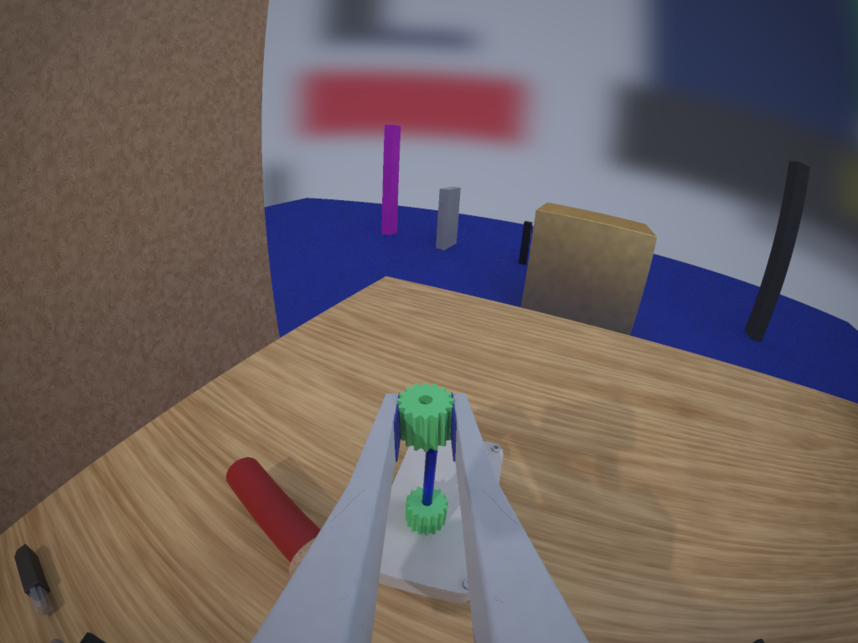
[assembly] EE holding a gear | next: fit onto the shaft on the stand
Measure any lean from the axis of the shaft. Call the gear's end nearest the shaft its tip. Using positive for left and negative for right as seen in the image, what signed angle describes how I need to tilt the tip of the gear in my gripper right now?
3°

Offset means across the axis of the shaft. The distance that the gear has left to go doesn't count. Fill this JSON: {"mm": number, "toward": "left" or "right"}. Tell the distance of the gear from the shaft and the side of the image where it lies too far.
{"mm": 3.0, "toward": "left"}

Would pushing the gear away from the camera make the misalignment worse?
Yes
